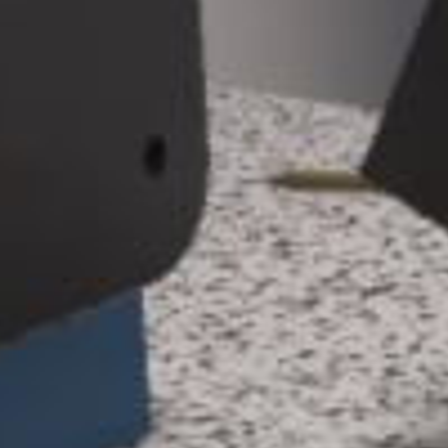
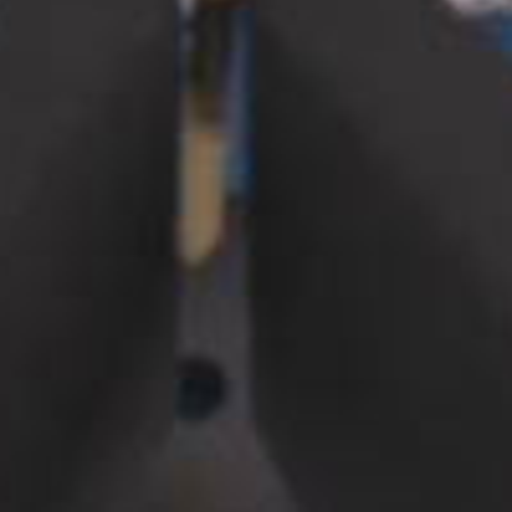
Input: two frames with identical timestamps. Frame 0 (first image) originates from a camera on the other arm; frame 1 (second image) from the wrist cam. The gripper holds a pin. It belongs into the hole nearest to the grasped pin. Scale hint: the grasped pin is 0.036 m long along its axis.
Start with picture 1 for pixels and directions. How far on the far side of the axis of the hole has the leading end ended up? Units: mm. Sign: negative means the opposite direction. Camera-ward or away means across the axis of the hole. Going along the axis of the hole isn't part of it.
0.4

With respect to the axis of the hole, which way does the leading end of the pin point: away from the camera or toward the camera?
away

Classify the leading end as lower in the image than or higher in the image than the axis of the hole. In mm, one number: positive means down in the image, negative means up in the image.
2.1

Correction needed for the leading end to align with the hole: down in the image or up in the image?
up
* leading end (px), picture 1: (263, 179)
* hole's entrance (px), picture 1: (155, 156)
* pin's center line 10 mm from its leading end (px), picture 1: (338, 182)
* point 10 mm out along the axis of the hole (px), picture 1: (228, 159)
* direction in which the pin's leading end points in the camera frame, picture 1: [-0.85, 0.00, 0.53]
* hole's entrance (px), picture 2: (194, 387)
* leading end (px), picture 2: (193, 260)
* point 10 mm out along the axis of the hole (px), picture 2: (193, 323)
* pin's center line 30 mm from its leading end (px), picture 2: (214, 8)
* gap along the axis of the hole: 14.5 mm
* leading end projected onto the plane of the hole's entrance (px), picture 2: (194, 356)
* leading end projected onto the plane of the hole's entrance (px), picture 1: (156, 175)

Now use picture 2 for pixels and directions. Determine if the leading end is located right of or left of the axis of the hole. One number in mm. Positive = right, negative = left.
0.1

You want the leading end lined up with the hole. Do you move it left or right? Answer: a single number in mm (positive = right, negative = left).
-0.1

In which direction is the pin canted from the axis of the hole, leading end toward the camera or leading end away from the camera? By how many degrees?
away, 1°
